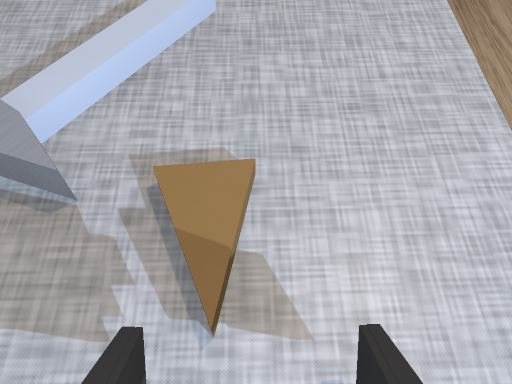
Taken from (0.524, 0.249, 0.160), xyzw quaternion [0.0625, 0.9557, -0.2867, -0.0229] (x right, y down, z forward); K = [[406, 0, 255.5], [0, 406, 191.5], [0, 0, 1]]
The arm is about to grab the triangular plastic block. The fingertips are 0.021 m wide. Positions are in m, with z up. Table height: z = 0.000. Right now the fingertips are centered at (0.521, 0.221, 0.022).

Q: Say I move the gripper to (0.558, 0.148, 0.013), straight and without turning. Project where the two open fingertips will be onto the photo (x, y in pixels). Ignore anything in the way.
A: (64, 194) and (223, 193)

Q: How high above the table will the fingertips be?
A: 0.013 m

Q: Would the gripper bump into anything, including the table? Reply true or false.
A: true
